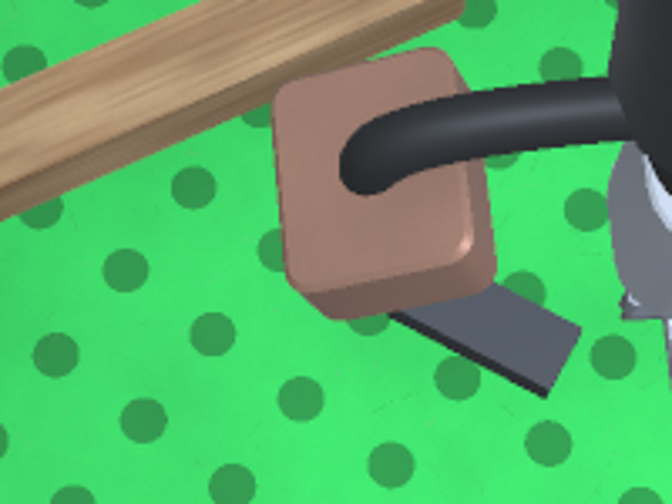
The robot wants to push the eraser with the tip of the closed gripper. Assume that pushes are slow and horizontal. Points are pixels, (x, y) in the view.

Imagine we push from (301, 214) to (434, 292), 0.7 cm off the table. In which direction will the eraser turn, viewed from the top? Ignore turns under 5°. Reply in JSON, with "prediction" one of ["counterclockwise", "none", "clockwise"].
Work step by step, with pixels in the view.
In the view, it goes mostly right.
The center of mass is at (484, 322).
The push's line passes through the center of mass.
Pushing right, through the center of mass, slides it with almost no turn.
Answer: {"prediction": "none"}
